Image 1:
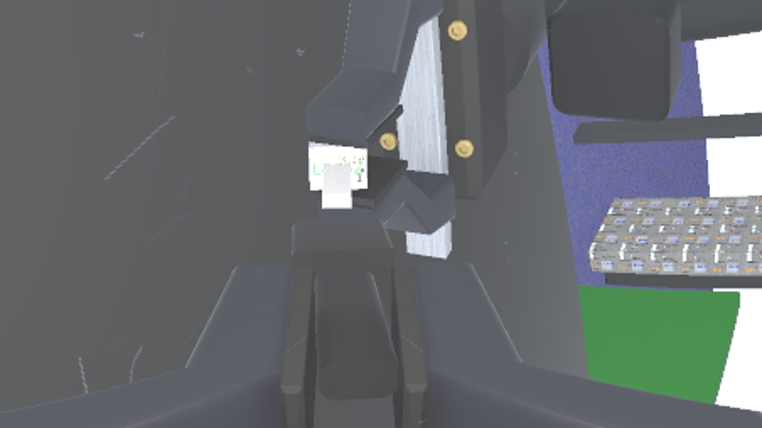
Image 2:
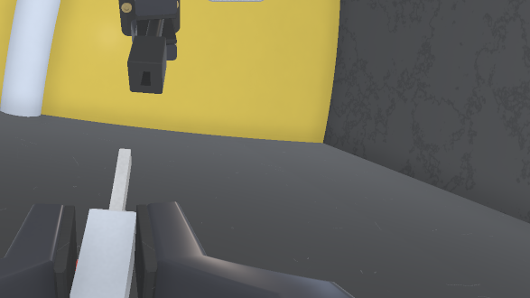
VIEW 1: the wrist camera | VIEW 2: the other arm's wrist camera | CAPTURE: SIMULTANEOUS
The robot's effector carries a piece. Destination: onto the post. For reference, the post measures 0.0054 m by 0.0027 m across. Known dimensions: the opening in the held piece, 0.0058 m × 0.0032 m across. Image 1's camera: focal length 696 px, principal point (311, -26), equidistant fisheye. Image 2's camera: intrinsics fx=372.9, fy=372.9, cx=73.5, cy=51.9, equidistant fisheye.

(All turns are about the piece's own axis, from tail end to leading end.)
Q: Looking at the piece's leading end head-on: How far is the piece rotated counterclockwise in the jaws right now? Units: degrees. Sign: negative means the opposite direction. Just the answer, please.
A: 0
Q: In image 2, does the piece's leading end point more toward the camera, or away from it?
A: toward
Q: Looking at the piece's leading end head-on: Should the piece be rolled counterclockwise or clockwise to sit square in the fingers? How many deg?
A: 0°
